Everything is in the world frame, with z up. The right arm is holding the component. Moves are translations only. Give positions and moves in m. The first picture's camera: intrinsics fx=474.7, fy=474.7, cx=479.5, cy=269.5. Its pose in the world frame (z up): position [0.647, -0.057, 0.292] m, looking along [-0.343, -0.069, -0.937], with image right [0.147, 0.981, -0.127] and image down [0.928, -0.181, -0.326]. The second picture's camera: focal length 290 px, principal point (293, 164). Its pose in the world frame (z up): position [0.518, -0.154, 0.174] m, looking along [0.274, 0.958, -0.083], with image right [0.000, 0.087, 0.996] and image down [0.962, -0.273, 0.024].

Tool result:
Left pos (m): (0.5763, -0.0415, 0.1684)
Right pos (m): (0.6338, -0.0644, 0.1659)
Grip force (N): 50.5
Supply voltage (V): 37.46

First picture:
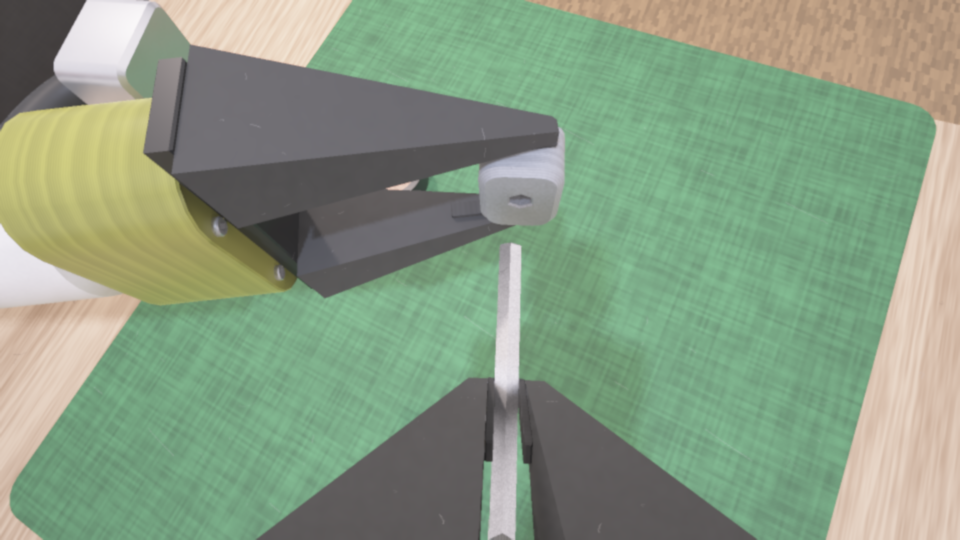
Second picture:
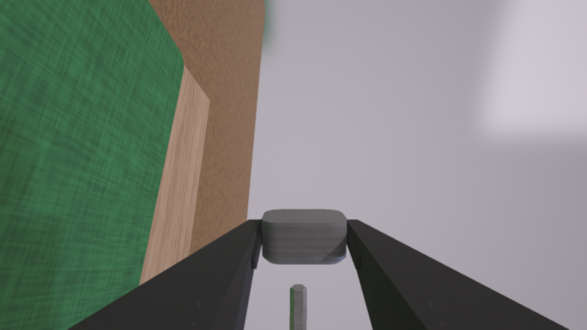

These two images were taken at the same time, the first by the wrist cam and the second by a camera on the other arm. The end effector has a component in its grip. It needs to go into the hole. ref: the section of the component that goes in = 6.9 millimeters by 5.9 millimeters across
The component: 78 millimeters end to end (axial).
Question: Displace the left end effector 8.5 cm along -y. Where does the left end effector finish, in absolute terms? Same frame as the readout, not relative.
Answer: (0.5763, -0.1265, 0.1684)
